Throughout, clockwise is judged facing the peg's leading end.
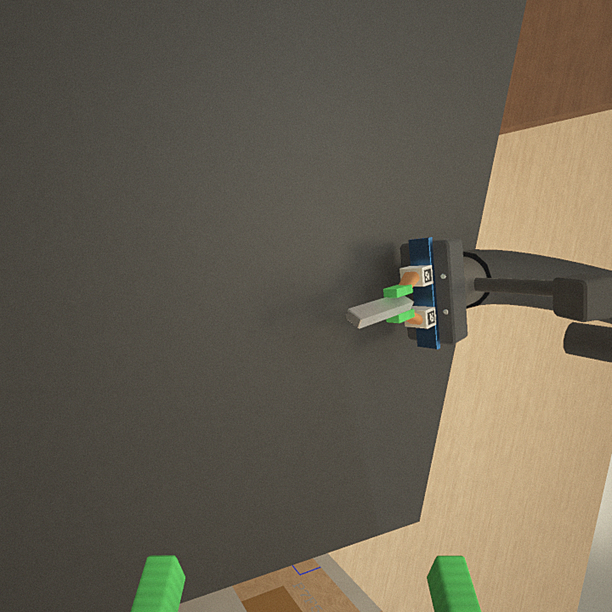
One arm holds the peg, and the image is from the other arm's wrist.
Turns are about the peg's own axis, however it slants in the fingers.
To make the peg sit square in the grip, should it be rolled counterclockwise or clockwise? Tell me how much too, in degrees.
counterclockwise, 29 degrees
